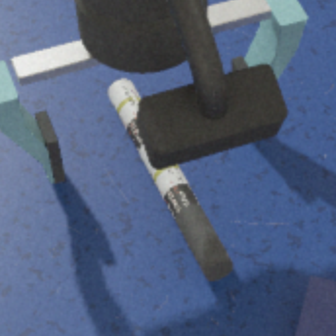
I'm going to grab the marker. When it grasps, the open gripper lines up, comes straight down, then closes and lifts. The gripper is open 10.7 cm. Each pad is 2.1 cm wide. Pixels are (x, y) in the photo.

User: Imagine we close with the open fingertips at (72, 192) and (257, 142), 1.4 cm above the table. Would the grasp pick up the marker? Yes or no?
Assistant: No
